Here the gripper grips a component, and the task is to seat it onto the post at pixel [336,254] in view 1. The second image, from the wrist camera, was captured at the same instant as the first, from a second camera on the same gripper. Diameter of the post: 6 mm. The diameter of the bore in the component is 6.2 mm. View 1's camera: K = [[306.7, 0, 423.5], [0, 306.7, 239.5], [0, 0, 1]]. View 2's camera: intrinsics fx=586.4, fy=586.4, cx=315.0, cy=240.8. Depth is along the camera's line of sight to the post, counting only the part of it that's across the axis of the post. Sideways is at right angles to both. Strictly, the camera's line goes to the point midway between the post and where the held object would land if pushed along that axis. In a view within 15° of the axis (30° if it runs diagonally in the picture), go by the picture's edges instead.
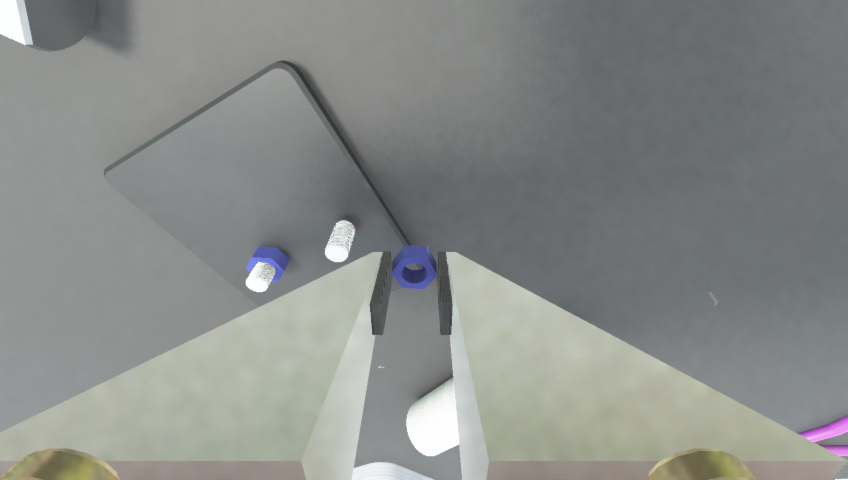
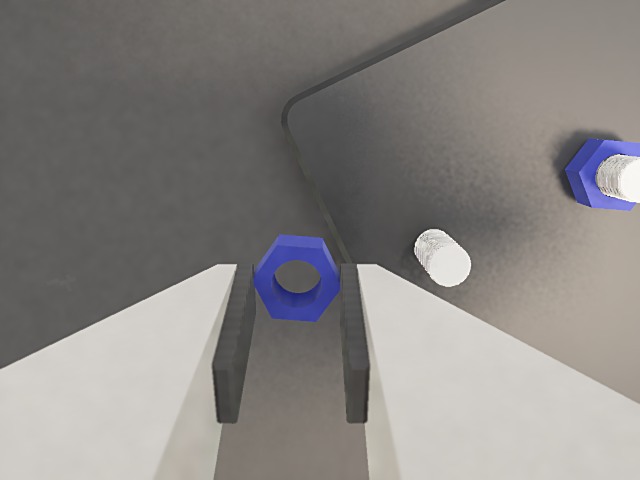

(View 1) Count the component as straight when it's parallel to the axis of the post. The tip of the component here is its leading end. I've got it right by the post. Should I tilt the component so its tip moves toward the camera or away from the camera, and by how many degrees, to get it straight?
Tip toward the camera, 4°
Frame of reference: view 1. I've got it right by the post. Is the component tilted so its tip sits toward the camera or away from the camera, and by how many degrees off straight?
Tip away from the camera, 4°
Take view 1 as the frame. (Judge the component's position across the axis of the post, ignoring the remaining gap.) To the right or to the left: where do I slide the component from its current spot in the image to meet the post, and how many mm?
To the left, 19.9 mm
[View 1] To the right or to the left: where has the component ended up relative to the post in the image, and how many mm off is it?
To the right, 19.9 mm
